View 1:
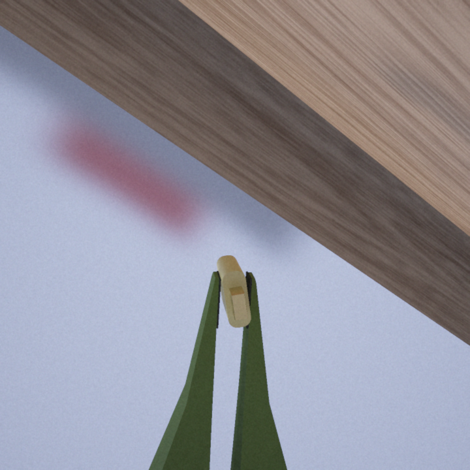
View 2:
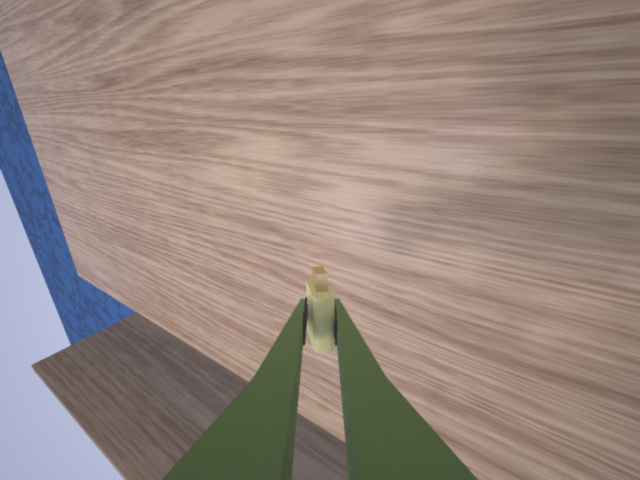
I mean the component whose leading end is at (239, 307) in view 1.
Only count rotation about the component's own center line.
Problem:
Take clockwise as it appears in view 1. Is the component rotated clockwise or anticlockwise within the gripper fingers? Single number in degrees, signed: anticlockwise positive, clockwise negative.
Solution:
11
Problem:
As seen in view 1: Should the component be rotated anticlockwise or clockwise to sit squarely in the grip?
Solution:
clockwise
